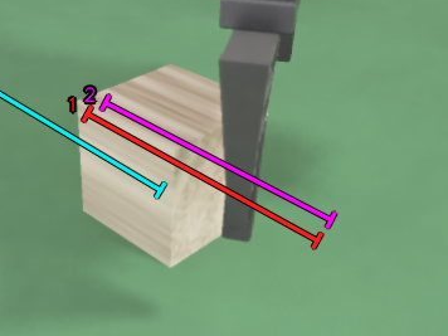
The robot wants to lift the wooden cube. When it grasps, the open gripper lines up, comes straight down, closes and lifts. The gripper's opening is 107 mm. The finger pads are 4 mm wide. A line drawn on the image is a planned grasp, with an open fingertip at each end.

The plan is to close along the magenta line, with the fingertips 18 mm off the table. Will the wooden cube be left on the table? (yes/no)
no
